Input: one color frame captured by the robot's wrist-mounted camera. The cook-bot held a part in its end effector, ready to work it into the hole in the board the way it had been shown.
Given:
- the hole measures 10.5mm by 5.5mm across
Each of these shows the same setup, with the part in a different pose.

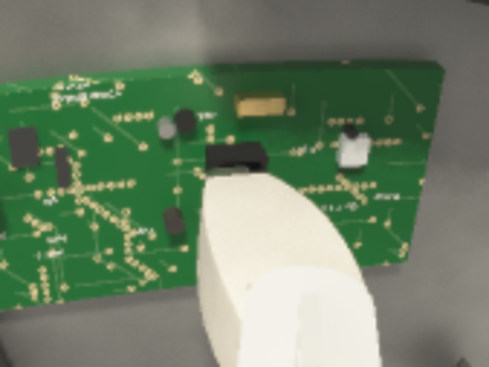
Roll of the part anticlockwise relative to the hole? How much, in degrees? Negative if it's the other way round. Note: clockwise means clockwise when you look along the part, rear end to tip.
-3
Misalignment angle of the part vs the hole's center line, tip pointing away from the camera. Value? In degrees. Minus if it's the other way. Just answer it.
-8
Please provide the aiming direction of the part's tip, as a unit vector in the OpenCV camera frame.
[-0.33, -0.76, 0.56]

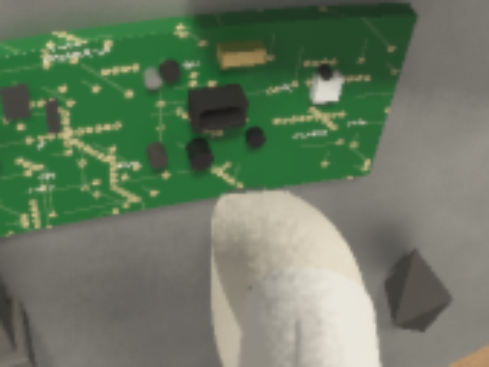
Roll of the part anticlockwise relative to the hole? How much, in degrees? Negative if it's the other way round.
0
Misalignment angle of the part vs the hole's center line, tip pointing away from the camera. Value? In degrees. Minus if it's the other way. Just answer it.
+17
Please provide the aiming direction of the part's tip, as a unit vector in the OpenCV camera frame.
[-0.25, -0.68, 0.69]

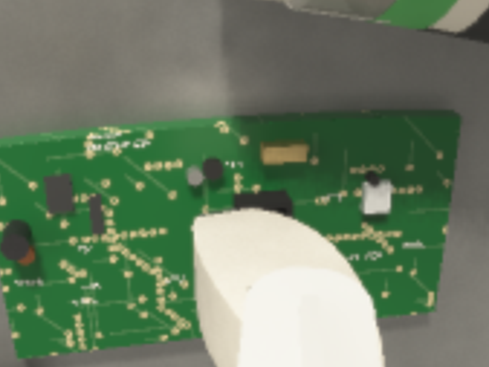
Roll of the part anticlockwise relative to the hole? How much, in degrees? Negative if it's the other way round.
0
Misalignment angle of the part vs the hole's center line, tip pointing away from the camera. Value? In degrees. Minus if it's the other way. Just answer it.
-4
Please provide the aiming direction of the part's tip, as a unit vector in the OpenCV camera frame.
[-0.39, -0.58, 0.72]
